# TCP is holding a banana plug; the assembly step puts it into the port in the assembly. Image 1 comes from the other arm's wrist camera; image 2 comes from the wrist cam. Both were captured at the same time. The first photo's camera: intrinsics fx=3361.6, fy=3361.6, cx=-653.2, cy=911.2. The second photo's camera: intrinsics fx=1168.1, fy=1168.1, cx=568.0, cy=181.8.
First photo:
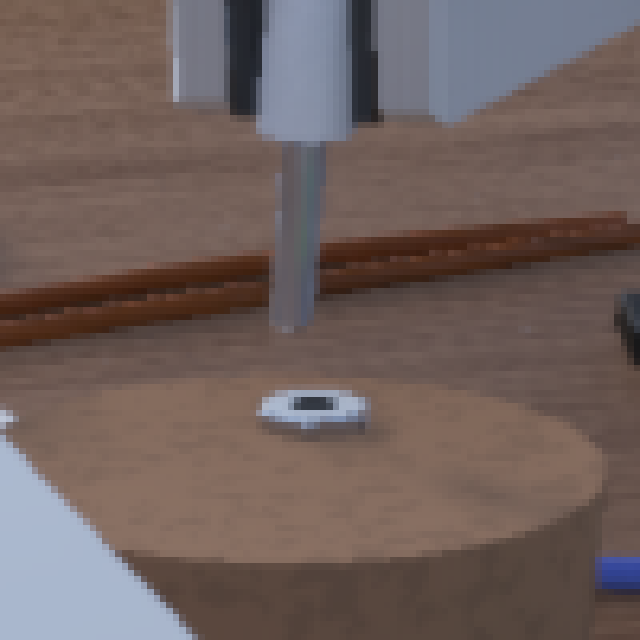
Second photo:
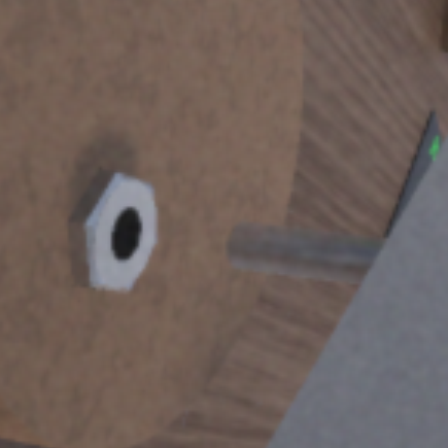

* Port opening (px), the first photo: (314, 404)
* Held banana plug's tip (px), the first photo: (289, 326)
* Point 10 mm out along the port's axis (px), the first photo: (318, 299)
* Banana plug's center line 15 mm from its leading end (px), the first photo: (303, 164)
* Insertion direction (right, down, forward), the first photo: [0.08, 0.91, 0.42]
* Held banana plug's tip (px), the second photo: (233, 244)
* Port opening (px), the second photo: (126, 234)
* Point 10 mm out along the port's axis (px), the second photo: (239, 252)
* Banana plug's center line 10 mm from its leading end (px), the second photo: (346, 258)
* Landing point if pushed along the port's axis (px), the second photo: (146, 230)
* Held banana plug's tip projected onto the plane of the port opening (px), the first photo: (286, 410)
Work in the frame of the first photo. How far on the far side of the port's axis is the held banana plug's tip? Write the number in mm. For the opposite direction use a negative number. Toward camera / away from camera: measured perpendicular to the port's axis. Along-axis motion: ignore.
-1.9
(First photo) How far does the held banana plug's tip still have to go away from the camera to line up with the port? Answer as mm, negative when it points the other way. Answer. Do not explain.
1.9
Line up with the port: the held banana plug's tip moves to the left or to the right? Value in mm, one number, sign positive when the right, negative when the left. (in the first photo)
2.5
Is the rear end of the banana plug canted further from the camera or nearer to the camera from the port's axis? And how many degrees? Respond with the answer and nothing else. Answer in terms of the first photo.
Nearer, 1°
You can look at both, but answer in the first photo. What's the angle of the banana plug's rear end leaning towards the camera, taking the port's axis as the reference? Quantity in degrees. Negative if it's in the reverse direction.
1
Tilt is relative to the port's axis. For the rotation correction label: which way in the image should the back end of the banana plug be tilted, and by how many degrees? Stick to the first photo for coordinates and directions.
Left, 2°
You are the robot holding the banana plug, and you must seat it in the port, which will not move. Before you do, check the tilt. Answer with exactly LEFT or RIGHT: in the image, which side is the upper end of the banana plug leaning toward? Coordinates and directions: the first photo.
RIGHT
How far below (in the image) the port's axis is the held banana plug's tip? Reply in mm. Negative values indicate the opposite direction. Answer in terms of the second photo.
-0.6
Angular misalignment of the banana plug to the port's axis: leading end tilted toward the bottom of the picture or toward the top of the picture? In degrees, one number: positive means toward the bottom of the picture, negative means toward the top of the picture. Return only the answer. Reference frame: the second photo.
2
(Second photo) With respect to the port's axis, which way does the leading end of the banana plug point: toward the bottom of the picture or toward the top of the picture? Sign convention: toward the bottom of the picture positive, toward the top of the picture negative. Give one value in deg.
2
